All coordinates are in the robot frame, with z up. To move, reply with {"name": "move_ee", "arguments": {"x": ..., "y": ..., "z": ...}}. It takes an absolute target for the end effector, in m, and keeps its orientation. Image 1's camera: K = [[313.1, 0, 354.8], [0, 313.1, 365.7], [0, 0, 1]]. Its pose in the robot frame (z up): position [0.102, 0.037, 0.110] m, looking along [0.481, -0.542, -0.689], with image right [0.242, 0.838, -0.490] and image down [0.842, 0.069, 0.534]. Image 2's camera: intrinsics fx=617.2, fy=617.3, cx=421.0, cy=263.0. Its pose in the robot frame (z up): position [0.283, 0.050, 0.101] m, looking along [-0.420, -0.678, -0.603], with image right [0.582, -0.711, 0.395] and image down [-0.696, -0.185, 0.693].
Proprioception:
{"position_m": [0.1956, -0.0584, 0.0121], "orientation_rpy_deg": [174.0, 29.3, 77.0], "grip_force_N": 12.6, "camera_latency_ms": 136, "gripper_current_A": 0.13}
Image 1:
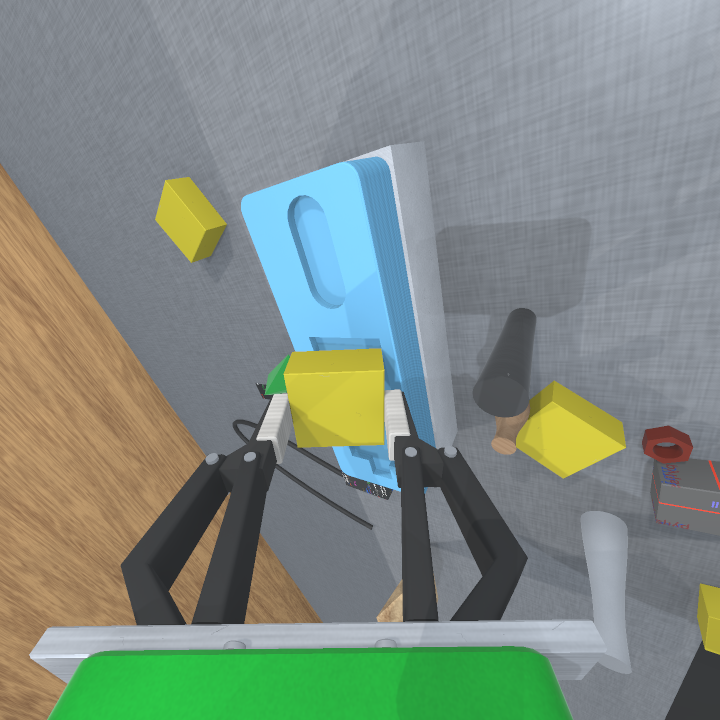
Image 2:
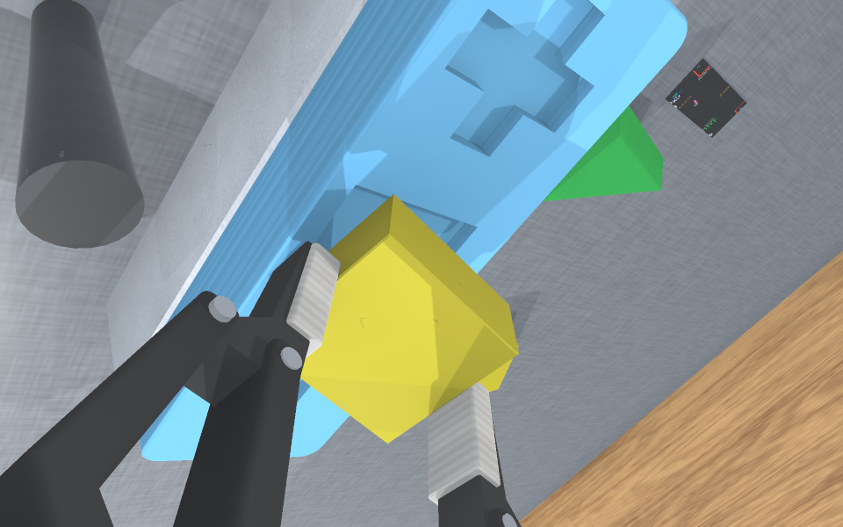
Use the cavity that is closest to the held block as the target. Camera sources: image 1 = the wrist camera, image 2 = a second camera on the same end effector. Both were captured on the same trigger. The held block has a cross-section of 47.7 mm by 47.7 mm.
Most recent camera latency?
136 ms
